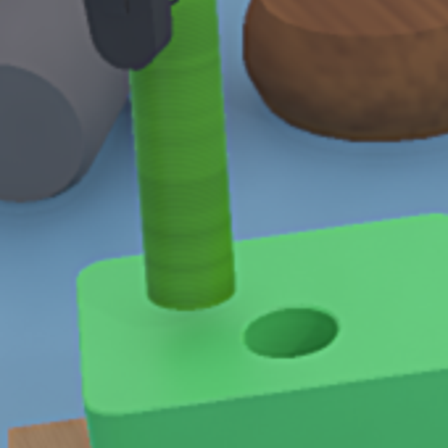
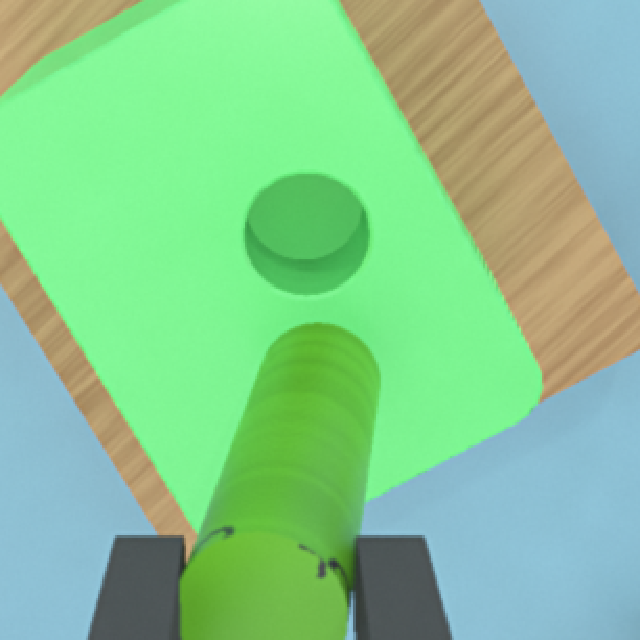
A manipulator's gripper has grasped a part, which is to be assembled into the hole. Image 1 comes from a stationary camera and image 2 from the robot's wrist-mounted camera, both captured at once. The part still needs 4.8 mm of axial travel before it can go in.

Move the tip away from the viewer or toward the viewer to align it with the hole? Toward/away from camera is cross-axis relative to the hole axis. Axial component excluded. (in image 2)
toward

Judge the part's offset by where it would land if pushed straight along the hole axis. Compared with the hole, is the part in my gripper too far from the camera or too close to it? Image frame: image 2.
It's too far from the camera.

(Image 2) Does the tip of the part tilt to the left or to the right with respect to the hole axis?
right

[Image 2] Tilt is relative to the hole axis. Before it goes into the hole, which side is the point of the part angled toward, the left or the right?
It's angled toward the right.

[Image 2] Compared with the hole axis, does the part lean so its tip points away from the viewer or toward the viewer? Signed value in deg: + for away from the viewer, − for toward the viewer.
+1
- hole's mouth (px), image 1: (290, 330)
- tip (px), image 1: (191, 291)
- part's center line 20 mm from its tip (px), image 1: (181, 152)
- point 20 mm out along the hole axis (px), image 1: (273, 199)
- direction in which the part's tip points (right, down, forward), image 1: [0.07, 0.93, 0.37]
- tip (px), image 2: (319, 380)
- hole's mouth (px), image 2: (306, 235)
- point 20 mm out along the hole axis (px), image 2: (312, 298)
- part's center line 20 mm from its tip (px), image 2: (298, 465)
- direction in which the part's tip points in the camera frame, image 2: [0.12, -0.18, 0.98]
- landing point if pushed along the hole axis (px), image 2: (318, 363)
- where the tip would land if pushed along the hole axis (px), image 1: (195, 321)

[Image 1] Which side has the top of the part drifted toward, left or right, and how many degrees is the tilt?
Right, 4°
